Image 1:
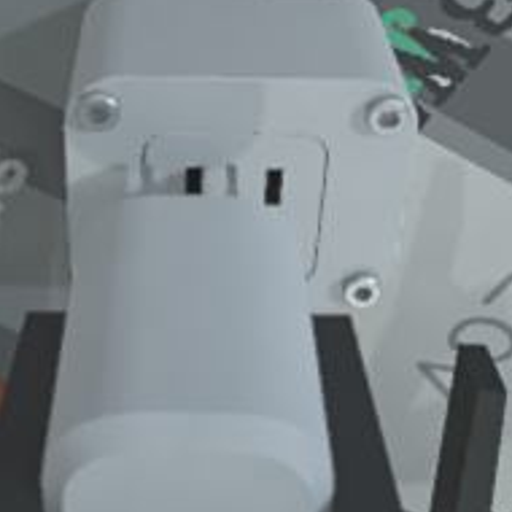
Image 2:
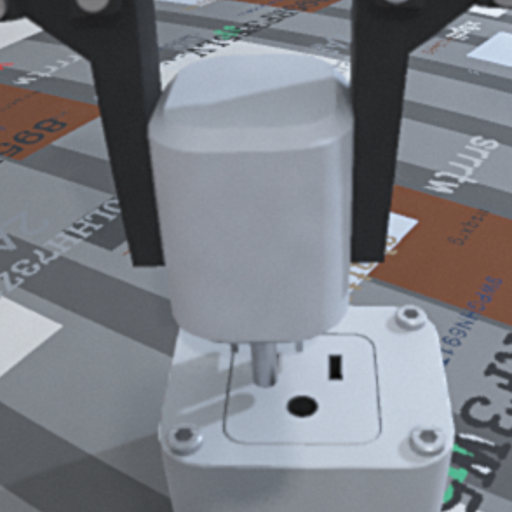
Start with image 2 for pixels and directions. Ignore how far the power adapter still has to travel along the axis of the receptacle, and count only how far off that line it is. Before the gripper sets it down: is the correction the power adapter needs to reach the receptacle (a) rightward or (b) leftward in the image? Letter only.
a
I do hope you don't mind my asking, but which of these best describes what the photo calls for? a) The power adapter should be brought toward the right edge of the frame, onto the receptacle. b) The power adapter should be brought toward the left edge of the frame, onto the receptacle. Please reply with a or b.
a
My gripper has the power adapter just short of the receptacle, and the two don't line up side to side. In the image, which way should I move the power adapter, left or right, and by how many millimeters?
Right, 6.8 mm
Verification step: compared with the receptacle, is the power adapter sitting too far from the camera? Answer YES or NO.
YES
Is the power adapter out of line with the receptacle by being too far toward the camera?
No
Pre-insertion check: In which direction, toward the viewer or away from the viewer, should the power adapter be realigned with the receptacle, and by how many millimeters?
Toward the viewer, 4.1 mm
